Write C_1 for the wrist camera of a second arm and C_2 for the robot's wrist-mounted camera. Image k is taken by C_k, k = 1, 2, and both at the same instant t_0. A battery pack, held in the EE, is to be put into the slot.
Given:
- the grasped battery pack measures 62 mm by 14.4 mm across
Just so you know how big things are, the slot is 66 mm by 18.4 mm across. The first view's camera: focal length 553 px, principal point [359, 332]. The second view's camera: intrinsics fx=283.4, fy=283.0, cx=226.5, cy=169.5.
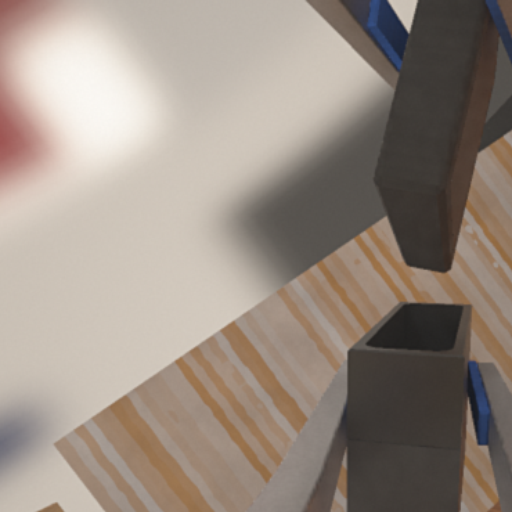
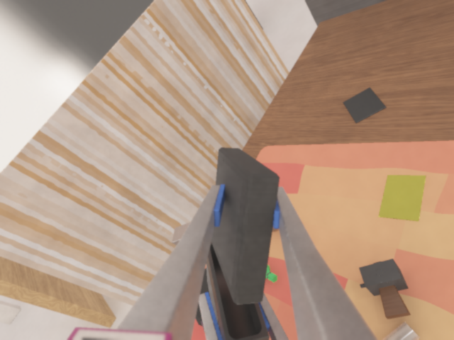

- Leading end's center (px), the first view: [418, 238]
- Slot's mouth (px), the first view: [423, 321]
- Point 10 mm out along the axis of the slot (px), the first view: [424, 282]
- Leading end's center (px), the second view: [232, 267]
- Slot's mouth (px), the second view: [232, 282]
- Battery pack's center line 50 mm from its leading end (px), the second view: [241, 182]
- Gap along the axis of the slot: 21 mm
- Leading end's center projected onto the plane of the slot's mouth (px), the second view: [231, 288]
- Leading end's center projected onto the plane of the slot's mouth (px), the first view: [416, 324]
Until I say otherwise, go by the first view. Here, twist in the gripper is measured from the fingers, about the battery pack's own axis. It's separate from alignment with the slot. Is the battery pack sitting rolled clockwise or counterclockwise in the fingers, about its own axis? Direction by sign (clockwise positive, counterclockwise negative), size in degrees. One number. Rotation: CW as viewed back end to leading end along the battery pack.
-18
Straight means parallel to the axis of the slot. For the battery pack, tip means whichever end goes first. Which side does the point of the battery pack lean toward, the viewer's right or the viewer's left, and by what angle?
The viewer's left, 11°
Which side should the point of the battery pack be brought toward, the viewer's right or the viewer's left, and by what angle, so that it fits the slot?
The viewer's right, 11°
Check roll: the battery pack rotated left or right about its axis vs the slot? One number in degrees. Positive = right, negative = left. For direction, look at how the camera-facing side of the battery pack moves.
0
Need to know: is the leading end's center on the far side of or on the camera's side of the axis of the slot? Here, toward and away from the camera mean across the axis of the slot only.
Camera's side
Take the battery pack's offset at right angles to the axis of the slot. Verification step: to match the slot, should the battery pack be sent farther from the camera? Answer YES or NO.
YES
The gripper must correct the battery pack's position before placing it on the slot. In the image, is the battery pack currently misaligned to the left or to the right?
To the left
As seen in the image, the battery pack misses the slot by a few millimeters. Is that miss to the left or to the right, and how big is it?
To the left, 2 mm
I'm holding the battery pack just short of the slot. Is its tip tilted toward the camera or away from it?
Toward the camera.
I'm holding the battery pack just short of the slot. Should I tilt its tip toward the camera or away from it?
Away from the camera.
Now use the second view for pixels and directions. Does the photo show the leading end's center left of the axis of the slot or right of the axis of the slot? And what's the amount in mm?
0 mm
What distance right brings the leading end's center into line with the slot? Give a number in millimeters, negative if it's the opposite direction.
0
